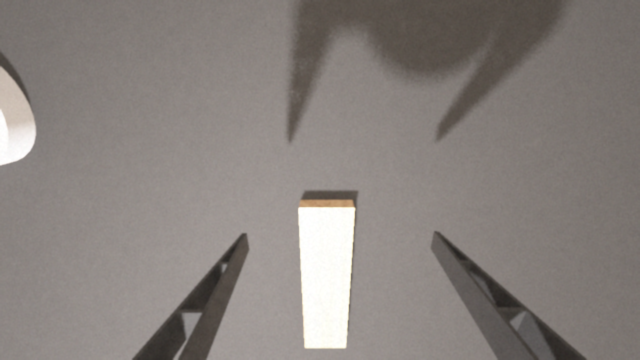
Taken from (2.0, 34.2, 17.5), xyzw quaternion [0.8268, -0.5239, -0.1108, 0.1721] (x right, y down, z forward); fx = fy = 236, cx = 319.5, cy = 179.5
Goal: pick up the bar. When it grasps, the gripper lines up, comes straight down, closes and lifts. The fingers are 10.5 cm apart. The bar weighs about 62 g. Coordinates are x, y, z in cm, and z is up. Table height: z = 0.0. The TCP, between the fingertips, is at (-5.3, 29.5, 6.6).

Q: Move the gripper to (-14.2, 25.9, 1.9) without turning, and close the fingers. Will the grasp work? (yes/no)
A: no
